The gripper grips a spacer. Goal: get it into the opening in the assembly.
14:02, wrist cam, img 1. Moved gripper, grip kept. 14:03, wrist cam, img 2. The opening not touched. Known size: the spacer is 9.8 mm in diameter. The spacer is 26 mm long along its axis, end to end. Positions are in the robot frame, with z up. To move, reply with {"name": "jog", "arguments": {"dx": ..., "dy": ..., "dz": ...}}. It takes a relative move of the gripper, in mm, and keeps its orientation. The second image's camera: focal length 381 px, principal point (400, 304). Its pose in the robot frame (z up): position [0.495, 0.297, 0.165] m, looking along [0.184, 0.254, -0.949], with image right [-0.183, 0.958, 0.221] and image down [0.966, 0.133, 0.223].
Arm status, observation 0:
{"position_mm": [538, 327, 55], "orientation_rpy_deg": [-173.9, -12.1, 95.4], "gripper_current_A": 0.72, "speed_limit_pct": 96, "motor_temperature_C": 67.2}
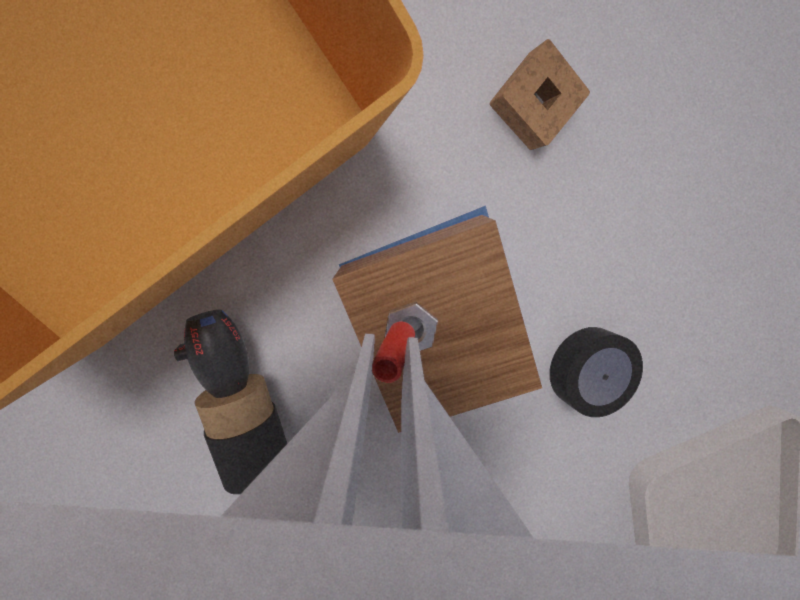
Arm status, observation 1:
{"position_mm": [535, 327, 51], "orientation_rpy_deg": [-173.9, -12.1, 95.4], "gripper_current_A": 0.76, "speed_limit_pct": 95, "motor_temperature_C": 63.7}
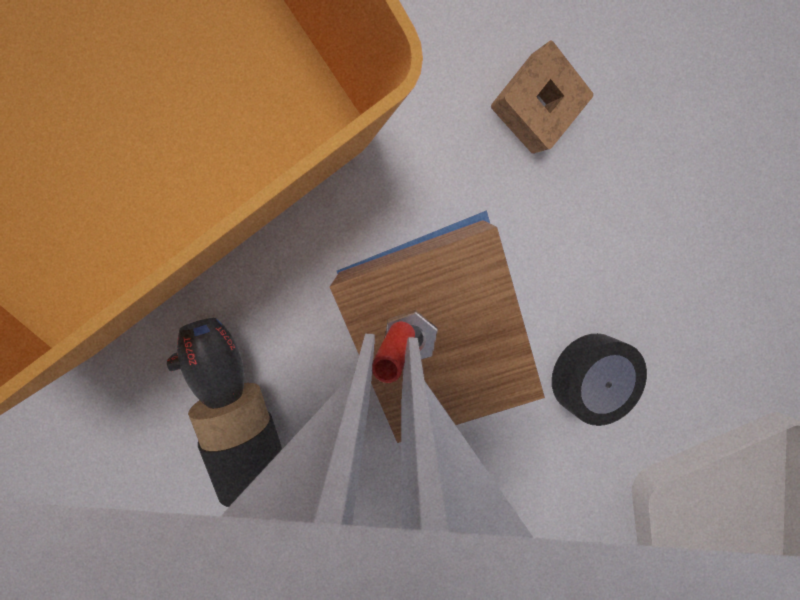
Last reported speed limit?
95%
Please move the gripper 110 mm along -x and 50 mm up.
{"name": "jog", "arguments": {"dx": -110, "dy": 0, "dz": 50}}
